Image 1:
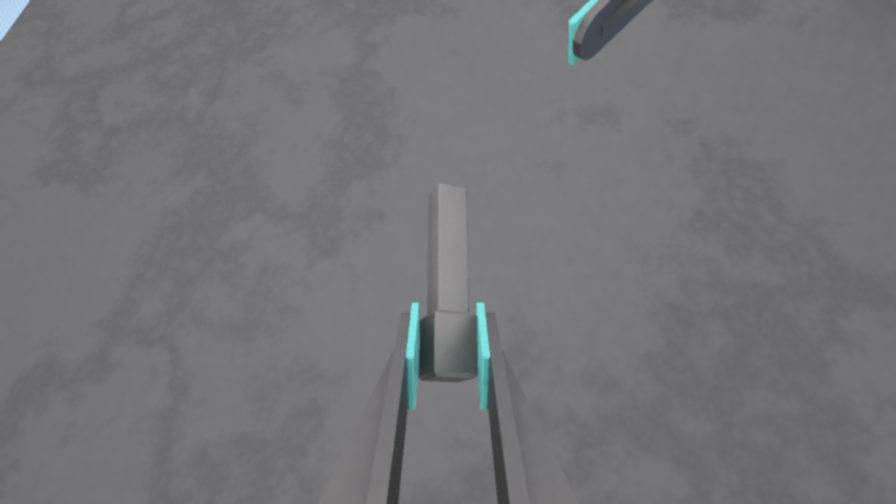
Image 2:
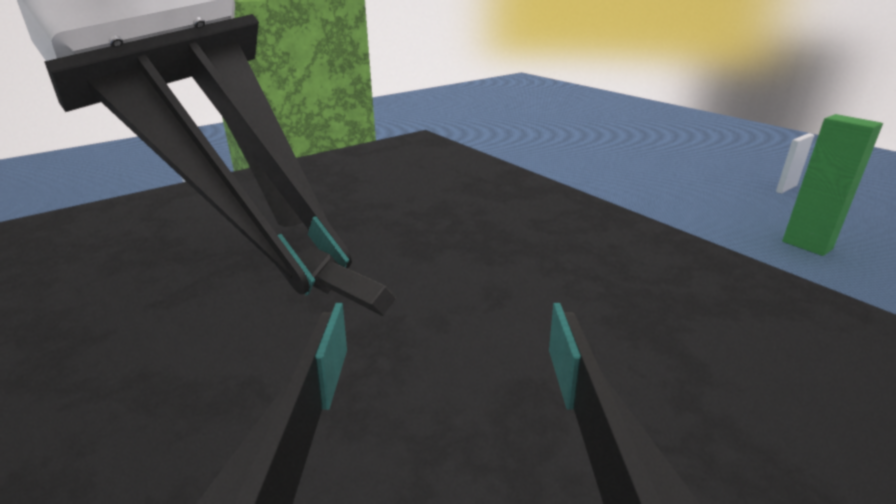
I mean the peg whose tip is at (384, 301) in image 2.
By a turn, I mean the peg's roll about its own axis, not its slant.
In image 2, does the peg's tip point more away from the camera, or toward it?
toward
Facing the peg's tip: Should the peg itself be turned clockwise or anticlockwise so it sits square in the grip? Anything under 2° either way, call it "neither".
clockwise
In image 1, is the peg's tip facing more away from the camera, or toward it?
away
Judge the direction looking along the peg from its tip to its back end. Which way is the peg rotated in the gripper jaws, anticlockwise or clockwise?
anticlockwise
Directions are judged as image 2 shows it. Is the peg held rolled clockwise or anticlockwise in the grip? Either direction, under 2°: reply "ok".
anticlockwise
